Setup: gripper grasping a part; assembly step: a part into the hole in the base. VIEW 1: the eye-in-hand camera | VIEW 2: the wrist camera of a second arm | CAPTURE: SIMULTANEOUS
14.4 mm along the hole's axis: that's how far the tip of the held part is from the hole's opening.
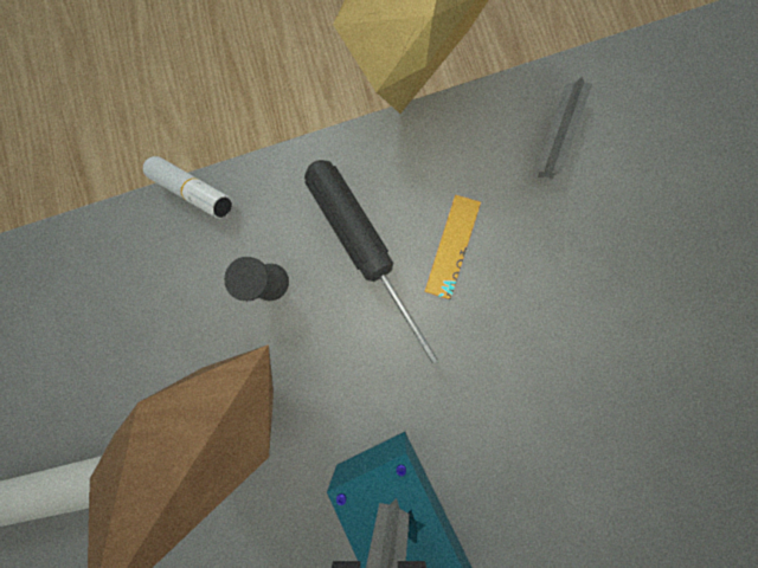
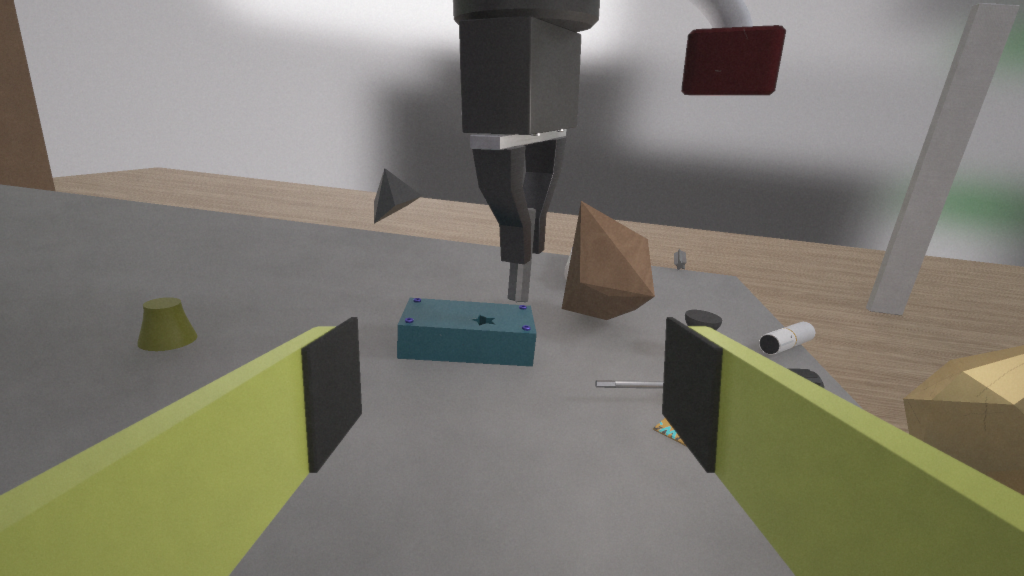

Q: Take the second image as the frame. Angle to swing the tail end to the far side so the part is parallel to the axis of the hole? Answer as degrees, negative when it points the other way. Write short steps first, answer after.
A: If it were straight, the part would be seen about 69° from end-on
It's seen about 76° from end-on
Its tail end leans 76 - 69 = 7° to the far side, so its leading end points to the near side
Answer: -7

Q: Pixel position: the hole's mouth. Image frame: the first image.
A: (408, 527)

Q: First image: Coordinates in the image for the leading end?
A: (393, 511)

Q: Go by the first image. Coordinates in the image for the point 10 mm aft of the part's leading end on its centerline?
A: (390, 534)

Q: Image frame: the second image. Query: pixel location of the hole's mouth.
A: (483, 320)

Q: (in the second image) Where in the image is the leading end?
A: (518, 300)

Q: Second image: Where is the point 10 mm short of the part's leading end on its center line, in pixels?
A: (520, 283)

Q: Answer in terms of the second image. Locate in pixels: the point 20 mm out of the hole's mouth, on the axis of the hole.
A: (486, 287)

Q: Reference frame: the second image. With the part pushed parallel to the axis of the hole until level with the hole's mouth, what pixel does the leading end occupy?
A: (516, 323)

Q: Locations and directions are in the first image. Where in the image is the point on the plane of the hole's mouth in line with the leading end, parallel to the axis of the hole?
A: (393, 486)

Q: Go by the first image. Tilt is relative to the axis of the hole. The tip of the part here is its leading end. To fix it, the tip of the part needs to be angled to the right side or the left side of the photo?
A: It needs to be angled to the left side.

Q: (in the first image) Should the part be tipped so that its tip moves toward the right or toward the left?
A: Its tip should move toward the left.
